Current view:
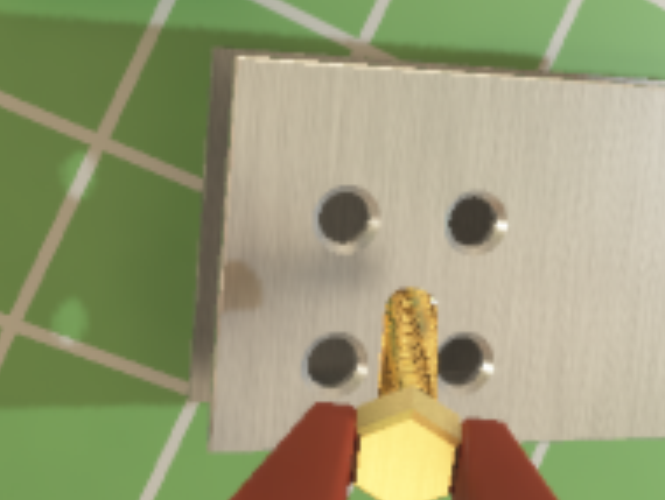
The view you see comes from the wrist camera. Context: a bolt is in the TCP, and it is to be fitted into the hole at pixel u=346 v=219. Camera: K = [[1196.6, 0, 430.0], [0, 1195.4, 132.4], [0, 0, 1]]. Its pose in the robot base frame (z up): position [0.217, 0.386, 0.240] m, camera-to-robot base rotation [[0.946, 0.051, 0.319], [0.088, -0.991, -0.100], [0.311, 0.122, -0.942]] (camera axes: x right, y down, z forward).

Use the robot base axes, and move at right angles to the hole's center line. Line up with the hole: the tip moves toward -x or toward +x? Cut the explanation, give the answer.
-x
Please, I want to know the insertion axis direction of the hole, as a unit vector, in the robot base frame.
[0.00, 0.00, -1.00]
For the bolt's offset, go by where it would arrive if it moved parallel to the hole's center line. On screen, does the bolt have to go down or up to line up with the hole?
Up
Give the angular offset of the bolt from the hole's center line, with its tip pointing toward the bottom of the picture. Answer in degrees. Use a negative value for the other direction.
-11
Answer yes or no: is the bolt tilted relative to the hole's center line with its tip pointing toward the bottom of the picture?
no
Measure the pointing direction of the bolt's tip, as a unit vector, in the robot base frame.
[0.29, 0.21, -0.93]
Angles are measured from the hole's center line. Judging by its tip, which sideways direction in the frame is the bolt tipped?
Right
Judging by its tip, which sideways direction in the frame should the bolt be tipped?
Left
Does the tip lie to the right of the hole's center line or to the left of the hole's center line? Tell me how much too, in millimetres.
right, 6.3 mm
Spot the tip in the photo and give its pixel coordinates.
(410, 309)
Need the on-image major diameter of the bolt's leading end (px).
51 px
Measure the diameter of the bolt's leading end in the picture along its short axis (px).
46 px
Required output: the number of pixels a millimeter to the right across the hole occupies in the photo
6.2
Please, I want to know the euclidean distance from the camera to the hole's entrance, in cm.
18.8 cm
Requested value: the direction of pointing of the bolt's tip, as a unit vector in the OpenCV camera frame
[0.00, -0.31, 0.95]
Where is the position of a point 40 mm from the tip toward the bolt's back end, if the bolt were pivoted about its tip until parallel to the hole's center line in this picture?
(511, 399)
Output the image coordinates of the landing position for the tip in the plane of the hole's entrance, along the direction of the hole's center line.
(385, 287)
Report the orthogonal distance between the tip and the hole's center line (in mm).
13.1 mm
